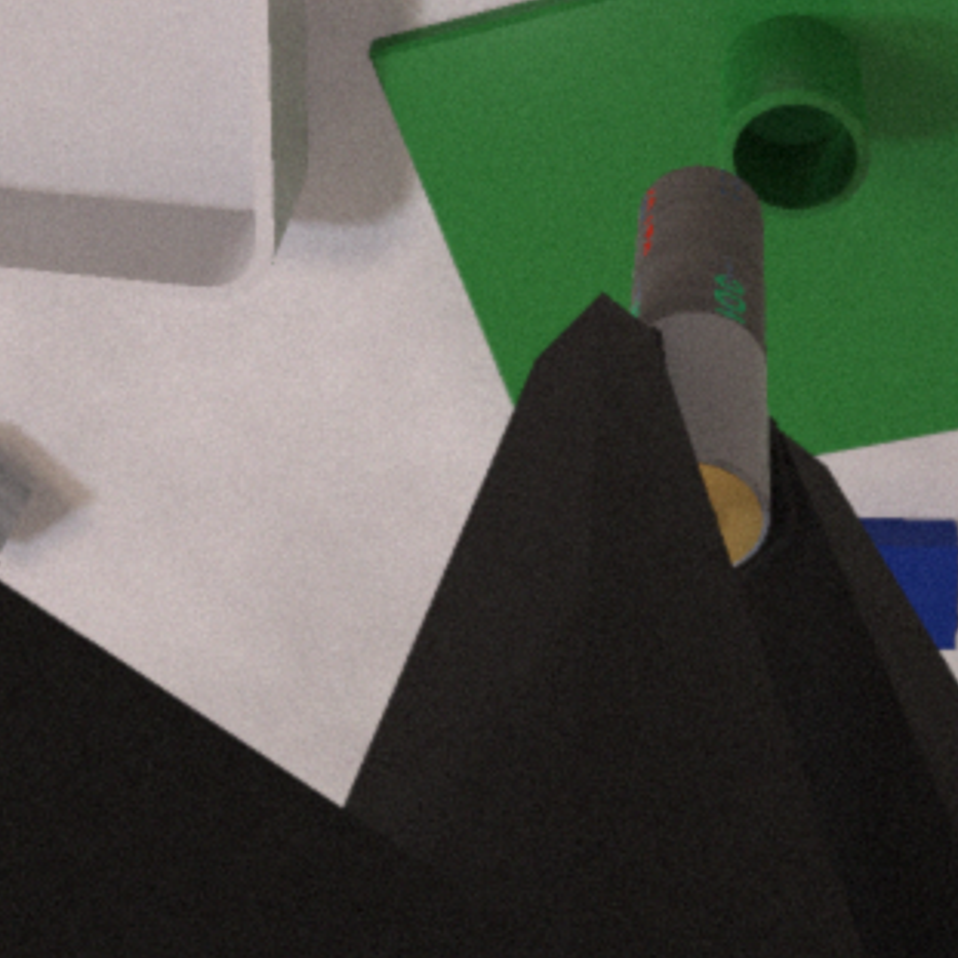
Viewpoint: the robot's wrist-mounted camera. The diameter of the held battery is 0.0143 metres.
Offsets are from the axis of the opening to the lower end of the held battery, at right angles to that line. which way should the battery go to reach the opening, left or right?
right
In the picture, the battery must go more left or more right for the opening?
More right
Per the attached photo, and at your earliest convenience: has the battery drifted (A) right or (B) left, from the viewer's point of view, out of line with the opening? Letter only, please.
B
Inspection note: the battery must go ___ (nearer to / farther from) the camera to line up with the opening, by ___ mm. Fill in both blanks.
Farther from, 1.7 mm
